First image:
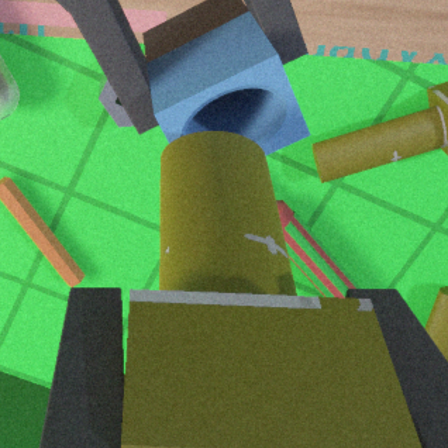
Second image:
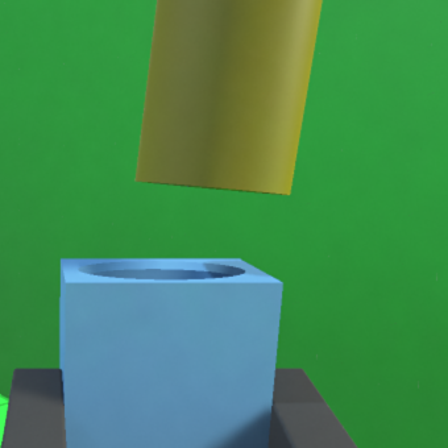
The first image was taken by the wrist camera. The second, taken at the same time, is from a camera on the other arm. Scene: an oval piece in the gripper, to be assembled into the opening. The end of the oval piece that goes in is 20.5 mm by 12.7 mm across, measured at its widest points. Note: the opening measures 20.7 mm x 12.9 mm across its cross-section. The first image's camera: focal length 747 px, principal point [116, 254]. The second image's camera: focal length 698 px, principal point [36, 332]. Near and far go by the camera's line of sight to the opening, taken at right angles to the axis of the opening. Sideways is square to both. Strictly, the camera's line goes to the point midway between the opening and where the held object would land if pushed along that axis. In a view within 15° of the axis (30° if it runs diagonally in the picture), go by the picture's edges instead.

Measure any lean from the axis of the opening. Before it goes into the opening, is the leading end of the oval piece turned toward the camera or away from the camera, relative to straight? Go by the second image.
toward
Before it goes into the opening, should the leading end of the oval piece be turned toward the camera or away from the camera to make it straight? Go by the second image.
away
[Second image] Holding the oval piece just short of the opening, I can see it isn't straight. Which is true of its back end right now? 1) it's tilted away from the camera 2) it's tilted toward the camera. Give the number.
1
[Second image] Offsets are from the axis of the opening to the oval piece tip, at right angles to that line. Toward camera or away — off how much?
1.4 mm away from the camera.
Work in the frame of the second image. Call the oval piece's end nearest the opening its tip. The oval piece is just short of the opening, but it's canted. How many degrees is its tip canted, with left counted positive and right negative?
+5°
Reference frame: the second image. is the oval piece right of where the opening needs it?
yes
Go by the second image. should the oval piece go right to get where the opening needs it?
no
